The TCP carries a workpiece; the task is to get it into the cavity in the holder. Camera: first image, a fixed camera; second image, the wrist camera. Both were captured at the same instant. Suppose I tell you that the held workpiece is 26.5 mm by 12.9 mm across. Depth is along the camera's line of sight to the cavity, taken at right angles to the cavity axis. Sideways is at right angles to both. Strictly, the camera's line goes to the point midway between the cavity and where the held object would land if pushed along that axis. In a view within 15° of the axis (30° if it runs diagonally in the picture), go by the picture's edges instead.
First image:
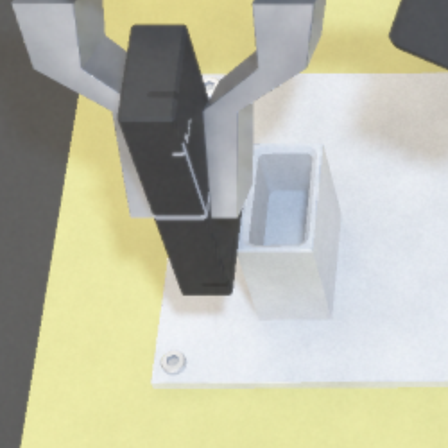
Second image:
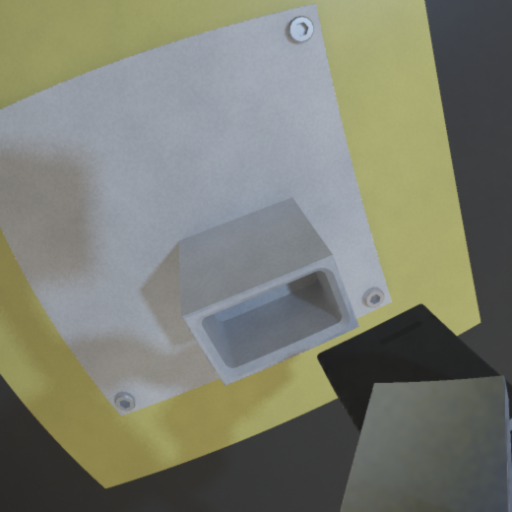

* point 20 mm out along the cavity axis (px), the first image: (267, 153)
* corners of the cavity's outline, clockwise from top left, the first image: (257, 150), (312, 150), (303, 242), (247, 242)
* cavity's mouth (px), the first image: (280, 195)
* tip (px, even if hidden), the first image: (212, 251)
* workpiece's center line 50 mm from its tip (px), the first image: (177, 145)
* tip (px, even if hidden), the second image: (377, 347)
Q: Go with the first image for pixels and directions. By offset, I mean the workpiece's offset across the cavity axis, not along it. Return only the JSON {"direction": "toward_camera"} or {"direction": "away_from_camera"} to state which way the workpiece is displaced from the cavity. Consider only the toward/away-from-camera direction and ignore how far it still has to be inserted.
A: {"direction": "toward_camera"}
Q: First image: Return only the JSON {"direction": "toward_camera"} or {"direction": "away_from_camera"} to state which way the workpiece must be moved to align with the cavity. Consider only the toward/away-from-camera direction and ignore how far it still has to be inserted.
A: {"direction": "away_from_camera"}
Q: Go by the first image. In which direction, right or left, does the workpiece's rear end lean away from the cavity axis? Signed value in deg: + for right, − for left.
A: 0
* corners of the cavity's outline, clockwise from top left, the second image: (199, 323), (325, 271), (346, 323), (230, 374)
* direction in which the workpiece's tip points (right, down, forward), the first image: [-0.01, 0.53, 0.85]
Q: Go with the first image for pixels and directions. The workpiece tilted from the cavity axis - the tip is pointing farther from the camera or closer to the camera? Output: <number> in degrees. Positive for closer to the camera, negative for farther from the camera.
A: -1
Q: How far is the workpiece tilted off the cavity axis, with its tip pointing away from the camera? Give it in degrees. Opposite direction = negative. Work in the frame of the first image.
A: +1
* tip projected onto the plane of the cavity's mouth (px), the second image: (372, 341)
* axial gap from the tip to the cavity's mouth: 2.4 mm
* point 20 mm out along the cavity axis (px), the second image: (302, 389)
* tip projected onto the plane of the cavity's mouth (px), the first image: (214, 256)
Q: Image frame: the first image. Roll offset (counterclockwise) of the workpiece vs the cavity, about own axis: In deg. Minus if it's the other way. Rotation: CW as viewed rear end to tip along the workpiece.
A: 0
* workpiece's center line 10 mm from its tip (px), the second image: (397, 373)
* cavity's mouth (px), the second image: (275, 325)
